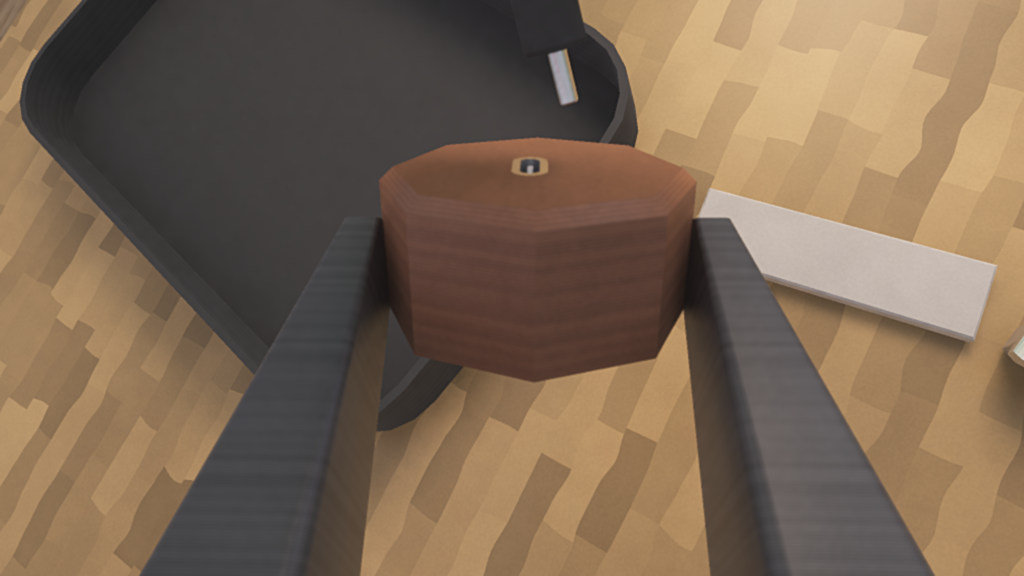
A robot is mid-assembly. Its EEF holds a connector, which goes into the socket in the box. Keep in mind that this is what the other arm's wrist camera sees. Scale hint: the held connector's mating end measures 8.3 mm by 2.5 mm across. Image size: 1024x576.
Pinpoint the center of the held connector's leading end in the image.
(568, 101)

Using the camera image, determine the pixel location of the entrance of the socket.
(530, 166)

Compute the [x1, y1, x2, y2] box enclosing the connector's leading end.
[559, 96, 578, 106]

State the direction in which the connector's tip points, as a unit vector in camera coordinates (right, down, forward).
[0.27, 0.91, 0.33]

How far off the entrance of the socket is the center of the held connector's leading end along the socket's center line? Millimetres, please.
9 mm

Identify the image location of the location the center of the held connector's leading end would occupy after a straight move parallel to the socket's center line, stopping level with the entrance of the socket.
(567, 168)

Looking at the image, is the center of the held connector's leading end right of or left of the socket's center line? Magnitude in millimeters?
5 mm right

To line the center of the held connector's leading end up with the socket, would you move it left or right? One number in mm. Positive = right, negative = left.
-5

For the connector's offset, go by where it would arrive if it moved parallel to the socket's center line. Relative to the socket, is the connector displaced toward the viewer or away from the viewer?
Toward the viewer

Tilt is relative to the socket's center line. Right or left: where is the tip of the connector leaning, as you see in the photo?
right

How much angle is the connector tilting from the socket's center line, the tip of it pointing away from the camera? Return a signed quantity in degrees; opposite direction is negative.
-3

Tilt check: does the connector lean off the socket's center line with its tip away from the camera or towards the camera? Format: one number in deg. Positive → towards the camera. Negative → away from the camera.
3
